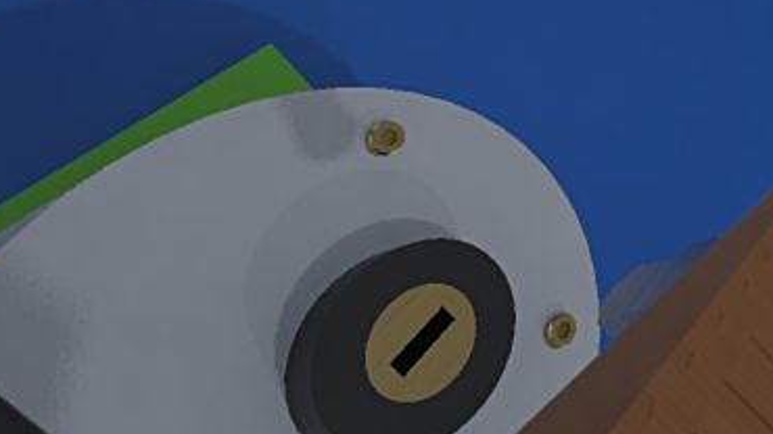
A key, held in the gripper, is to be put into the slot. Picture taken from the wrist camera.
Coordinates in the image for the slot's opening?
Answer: [423, 340]
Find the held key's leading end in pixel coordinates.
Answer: [614, 302]
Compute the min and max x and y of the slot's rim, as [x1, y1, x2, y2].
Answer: [388, 305, 455, 378]
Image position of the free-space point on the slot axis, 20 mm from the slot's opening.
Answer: [505, 322]
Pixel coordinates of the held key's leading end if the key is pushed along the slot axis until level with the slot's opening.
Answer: [428, 343]
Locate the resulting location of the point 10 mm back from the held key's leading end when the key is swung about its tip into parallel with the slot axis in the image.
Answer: [670, 289]
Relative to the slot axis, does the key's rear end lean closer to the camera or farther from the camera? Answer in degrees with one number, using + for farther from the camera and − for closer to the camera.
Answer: -6
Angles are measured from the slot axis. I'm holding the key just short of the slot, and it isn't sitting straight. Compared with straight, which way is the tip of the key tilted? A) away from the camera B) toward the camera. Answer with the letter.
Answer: A
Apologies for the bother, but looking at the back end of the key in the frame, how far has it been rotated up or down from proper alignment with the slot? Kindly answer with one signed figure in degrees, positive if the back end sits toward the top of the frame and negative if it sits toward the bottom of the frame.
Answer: +3°
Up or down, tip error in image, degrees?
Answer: Down 3°
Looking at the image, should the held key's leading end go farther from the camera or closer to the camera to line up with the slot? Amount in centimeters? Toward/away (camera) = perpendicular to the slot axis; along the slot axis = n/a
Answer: 0.07 cm closer
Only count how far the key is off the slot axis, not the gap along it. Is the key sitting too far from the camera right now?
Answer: Yes
